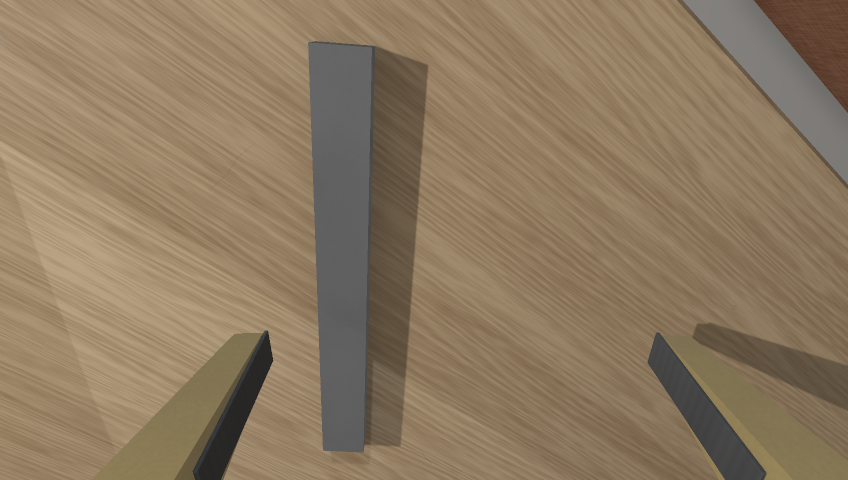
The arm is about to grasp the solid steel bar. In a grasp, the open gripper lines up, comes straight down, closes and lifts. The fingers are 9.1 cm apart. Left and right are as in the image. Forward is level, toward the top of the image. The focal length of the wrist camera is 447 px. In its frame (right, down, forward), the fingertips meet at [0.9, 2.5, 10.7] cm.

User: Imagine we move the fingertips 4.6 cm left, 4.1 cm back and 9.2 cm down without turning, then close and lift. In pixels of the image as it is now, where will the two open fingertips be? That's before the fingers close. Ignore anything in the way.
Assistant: [245, 286] and [442, 287]

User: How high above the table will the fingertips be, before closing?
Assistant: 0.7 cm

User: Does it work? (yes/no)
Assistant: yes

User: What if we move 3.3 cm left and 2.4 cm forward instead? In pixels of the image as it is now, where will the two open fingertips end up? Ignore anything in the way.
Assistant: [98, 255] and [522, 258]

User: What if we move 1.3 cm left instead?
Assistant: [215, 345] and [596, 347]

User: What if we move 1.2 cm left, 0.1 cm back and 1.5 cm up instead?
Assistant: [193, 395] and [625, 397]
